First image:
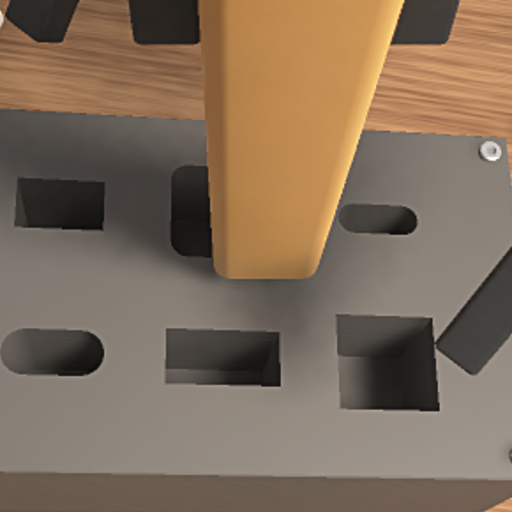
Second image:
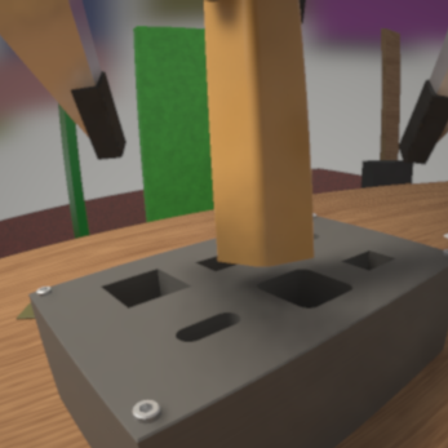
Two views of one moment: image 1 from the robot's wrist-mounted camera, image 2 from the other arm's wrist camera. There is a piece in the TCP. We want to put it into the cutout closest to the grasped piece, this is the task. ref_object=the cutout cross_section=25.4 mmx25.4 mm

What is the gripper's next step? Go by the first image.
Tilt the piece's top 4° to the right and 11° further from the camera, pivoting on its tip. Shift the piece 11 mm to the left and 7 mm further from the camera. Then guide it straight in.
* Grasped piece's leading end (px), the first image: (265, 228)
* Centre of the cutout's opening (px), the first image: (222, 211)
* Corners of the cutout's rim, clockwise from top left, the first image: (171, 164), (271, 169), (274, 260), (170, 255)
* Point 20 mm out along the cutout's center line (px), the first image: (230, 166)
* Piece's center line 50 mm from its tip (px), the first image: (276, 132)
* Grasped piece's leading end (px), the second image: (265, 258)
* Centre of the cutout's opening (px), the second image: (305, 286)
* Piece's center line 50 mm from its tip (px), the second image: (258, 105)
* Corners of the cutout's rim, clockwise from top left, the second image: (251, 285), (302, 267), (357, 287), (309, 311)
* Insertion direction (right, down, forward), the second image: [0.03, 0.89, 0.46]
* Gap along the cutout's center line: 10 mm
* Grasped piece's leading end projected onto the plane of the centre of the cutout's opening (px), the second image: (265, 285)
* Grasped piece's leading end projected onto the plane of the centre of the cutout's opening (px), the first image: (259, 247)
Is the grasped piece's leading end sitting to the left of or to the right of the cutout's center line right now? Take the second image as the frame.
Left
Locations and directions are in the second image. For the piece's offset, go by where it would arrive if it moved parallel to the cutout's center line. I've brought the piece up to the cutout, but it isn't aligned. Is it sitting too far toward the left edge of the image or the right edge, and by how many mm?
The left edge, 13 mm
